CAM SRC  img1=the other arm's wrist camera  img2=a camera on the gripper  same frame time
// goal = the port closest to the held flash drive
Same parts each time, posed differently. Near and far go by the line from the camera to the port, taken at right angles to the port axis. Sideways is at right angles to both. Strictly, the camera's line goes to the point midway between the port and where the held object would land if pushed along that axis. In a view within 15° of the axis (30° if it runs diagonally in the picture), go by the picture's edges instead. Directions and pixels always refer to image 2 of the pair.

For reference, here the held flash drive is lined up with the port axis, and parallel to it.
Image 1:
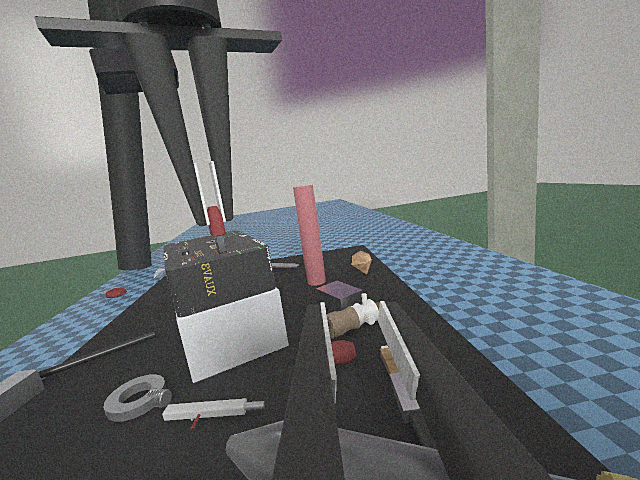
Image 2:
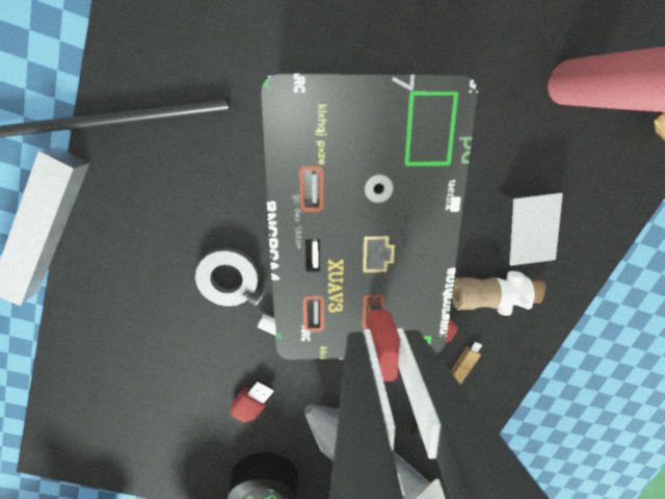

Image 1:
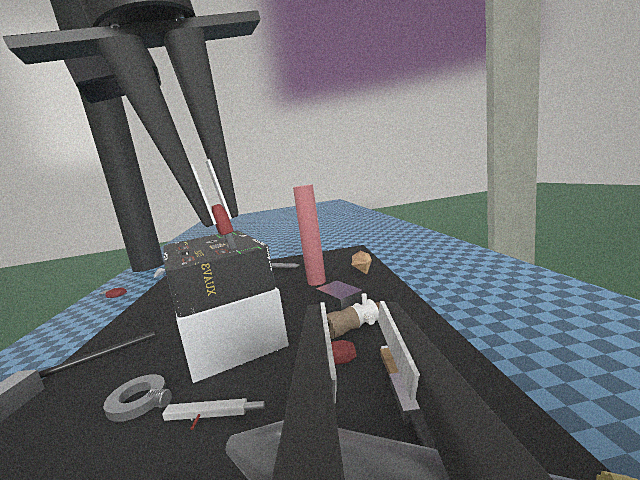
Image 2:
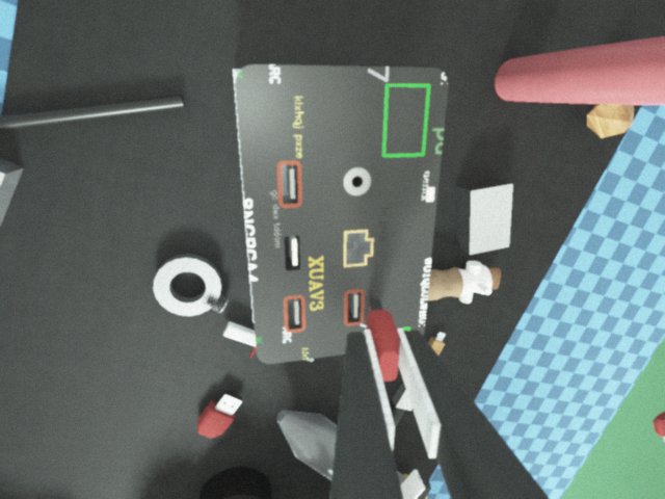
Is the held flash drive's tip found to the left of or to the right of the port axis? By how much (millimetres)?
Right, 5.2 mm
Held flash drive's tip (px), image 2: [373, 313]
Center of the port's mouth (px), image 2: [354, 307]
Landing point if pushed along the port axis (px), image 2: [372, 311]
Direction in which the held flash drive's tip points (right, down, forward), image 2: [-0.06, -0.37, 0.93]
